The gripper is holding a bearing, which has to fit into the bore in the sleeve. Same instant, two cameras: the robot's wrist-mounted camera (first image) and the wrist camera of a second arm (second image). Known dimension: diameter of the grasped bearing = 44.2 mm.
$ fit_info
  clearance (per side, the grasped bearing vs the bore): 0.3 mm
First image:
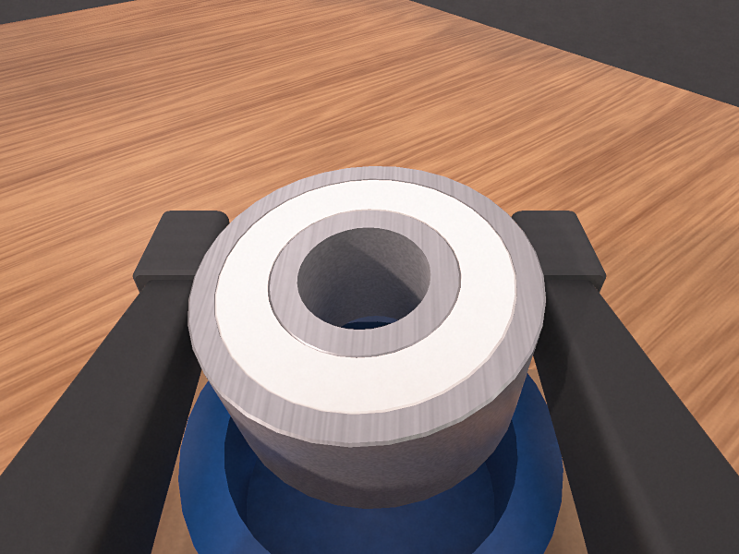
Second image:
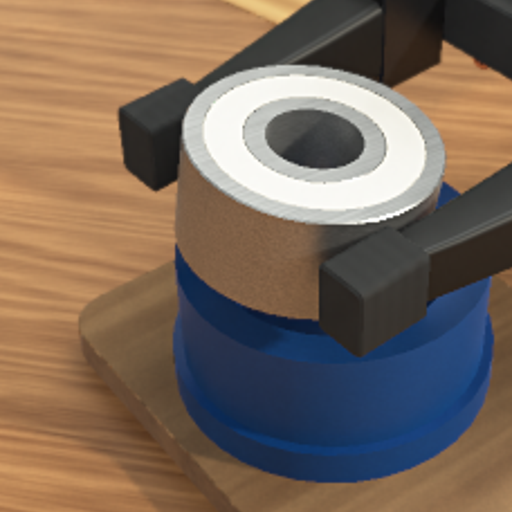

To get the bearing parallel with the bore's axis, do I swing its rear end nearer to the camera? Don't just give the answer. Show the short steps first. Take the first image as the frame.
Lower end at [373, 359]
20 mm back along its center line: [363, 276]
If it were straight, that would be at [374, 263]
The difference has a component of 12.5 px nearer to the camera
At about 5.23 px/mm, that's 12.5 / 5.23 = 2.4 mm
Its rear end leans asin(2.4 / 20) = 7° that way, so its lower end points further from the camera
Answer: No
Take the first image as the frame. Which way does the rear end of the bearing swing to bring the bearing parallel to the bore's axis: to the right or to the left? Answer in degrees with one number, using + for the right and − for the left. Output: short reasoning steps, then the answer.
Lower end at [373, 359]
20 mm back along its center line: [363, 276]
If it were straight, that would be at [374, 263]
The difference has a component of 10.8 px to the left
At about 7.82 px/mm, that's 10.8 / 7.82 = 1.4 mm
Its rear end leans asin(1.4 / 20) = 4° that way, so its lower end points to the right
Answer: +4
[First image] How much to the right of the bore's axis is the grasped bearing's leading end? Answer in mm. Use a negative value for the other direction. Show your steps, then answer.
Lower end at [373, 359], bore at [370, 428]
Gap along the axis ≈ 7.7 mm
Pushed straight in, it lands at [373, 388]
Its miss has a component of 2.6 px to the right
Scale that way ≈ 6.21 px/mm
Offset = 2.6 / 6.21 = 0.4 mm
Answer: +0.4
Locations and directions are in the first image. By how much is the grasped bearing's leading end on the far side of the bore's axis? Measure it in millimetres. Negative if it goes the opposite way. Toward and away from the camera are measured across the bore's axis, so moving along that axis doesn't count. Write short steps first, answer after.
The first image: lower end at [373, 359], bore at [370, 428]
The second image: lower end at [299, 232], bore at [332, 248]
Let g be the gap along the axis, d the offset away from the first image's camera, and s the offset to the right in the first image
s ≈ 0.4 mm
In the first image it looks 10.3 mm out along the axis: 0.51 g + 0.86 d = 10.3
In the second image it looks 2.8 mm out along the axis: 0.75 g - 0.43 d + 0.5 s = 2.8
Solving: g = 7.7 mm, d = 7.4 mm
Answer: +7.4
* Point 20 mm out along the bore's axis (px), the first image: [371, 345]
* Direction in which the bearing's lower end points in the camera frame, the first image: [0.07, 0.65, 0.76]
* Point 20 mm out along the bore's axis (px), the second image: [333, 161]
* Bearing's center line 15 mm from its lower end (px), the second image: [310, 164]
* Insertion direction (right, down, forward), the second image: [0.03, 0.71, 0.70]
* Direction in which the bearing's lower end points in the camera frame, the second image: [-0.10, 0.72, 0.68]
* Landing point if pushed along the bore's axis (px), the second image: [300, 265]
